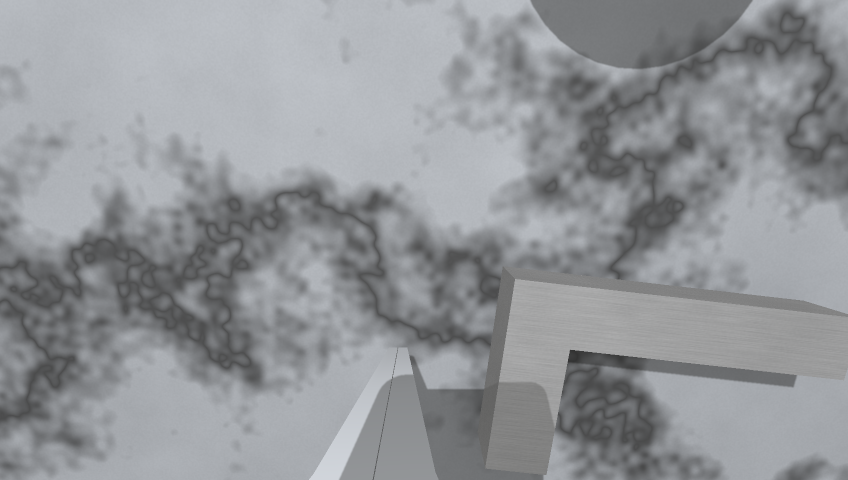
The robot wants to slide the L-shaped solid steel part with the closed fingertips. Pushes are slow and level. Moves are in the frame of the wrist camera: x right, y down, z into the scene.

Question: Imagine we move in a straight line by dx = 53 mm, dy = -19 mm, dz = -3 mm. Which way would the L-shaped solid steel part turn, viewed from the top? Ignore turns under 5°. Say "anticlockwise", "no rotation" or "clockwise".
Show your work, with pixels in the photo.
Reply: The push goes from (398, 358) to (560, 304).
In the photo, it goes mostly right.
The center of mass is at (620, 342). Projected to the push's height, it's at (626, 346).
The push's line passes above the center of mass.
Pushing right, above the center of mass, turns it clockwise.
Answer: clockwise

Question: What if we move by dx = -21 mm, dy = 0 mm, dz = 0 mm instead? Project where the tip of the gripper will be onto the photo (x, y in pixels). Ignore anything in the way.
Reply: (336, 358)
